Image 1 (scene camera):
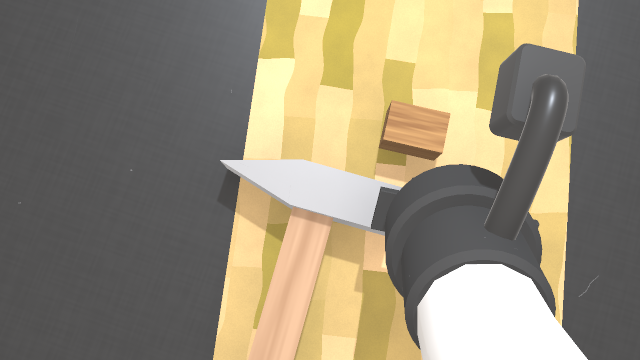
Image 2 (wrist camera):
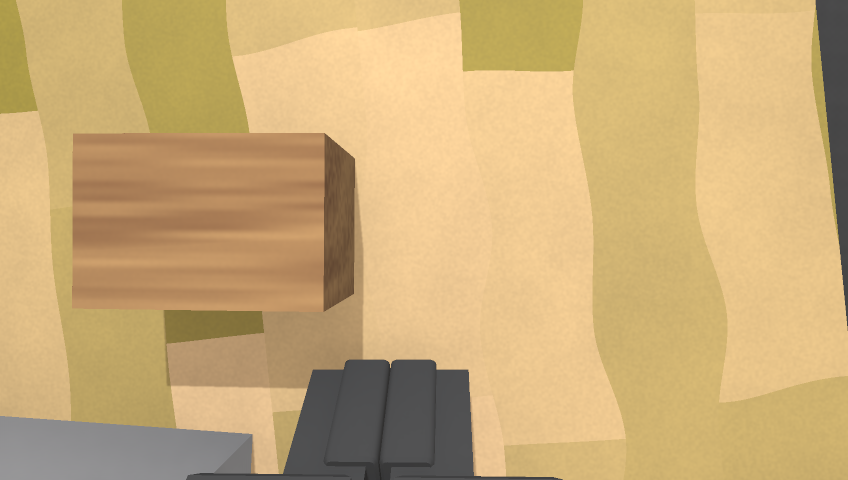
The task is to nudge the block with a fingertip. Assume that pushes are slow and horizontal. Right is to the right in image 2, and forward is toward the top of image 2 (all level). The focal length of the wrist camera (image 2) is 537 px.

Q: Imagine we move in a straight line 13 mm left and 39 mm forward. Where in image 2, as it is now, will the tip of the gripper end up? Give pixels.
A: (322, 176)

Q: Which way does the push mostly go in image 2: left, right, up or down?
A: up

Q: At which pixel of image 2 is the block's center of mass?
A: (231, 223)

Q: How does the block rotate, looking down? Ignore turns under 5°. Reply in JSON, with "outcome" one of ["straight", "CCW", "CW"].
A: {"outcome": "CCW"}

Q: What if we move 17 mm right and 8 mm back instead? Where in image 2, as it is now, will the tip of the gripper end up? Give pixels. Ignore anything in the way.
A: (491, 442)
